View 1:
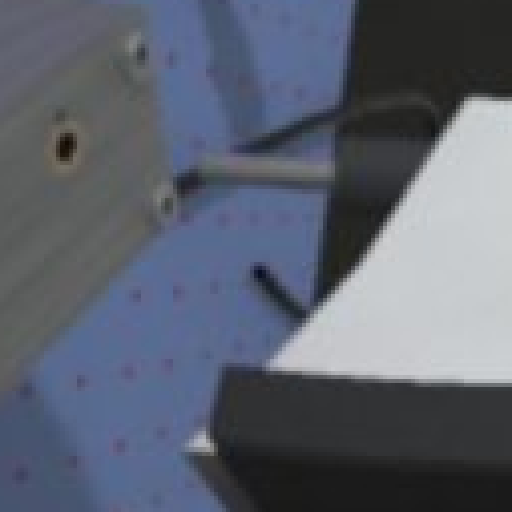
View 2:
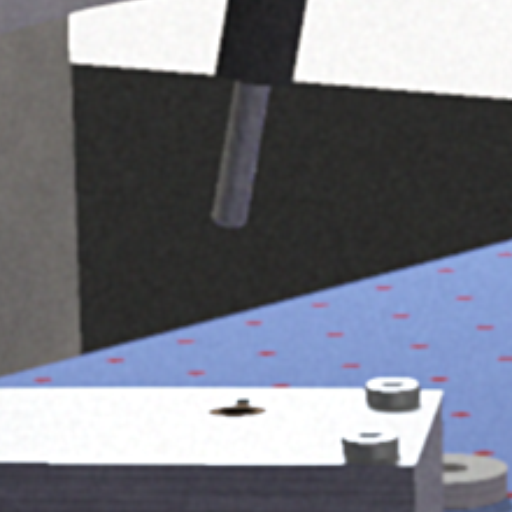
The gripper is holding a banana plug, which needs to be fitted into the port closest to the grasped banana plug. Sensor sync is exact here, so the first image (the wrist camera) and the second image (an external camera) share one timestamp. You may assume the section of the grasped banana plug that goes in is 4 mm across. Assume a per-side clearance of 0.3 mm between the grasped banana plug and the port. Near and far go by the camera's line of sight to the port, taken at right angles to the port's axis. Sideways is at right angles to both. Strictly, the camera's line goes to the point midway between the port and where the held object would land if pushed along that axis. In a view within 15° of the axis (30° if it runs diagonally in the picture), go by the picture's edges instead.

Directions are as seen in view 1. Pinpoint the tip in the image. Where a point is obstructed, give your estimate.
[201, 166]

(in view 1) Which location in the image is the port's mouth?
[66, 147]

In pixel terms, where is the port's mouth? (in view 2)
[237, 411]

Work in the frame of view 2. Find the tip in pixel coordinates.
[228, 224]

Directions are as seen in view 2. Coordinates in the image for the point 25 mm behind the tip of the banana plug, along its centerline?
[263, 20]

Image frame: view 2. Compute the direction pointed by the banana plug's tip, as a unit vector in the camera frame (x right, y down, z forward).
[-0.12, 0.95, 0.29]

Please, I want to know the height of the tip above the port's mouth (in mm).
22.4 mm

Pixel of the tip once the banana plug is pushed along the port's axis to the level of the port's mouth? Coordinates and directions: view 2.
[232, 404]

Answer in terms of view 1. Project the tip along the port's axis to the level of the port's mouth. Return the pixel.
[56, 128]

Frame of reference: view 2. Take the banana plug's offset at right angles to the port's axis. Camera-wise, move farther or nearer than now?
Nearer

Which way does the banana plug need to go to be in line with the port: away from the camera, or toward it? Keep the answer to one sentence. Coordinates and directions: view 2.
It needs to go toward the camera.

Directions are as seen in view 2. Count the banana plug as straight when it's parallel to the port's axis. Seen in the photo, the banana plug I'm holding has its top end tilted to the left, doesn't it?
No

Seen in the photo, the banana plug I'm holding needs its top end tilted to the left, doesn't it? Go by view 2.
Yes

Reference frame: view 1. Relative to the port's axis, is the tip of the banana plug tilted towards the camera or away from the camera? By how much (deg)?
towards, 8 degrees

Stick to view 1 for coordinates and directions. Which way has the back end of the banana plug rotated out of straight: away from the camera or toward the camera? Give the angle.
Away from the camera, 8°
